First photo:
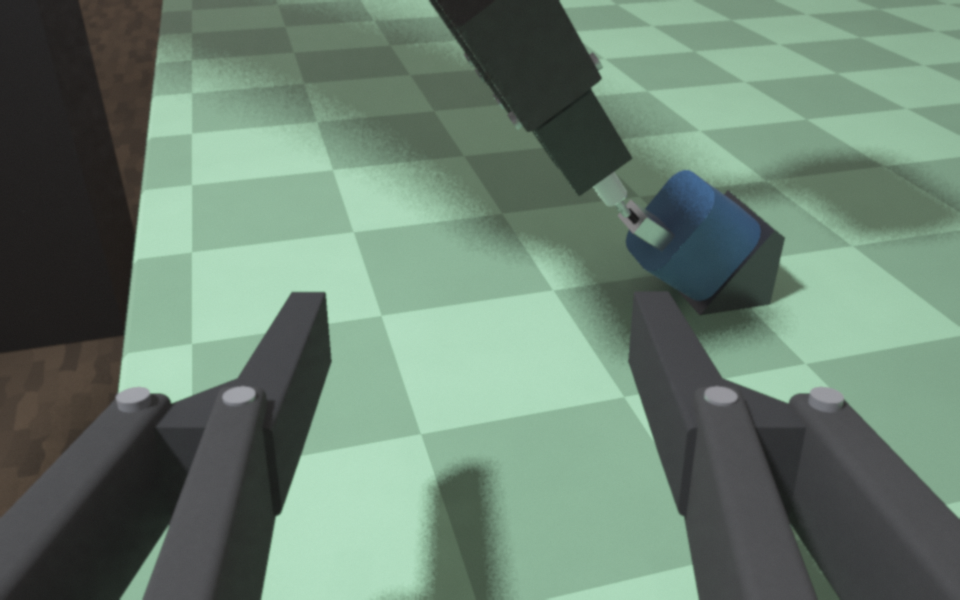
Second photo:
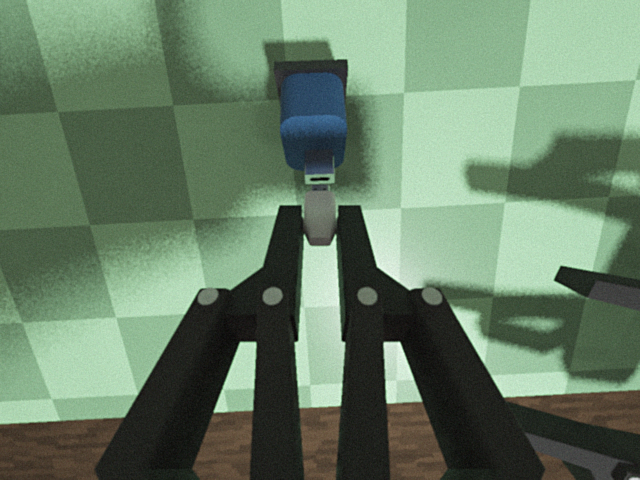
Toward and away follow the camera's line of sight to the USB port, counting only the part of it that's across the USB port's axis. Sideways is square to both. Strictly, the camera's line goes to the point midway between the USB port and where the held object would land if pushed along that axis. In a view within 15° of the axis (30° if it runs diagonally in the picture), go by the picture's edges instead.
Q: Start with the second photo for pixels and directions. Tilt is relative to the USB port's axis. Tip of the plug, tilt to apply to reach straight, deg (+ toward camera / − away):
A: 19°

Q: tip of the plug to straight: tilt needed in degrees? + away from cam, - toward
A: -19°

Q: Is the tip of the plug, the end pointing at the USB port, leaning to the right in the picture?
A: Yes

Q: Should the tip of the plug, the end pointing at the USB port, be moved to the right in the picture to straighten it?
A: No
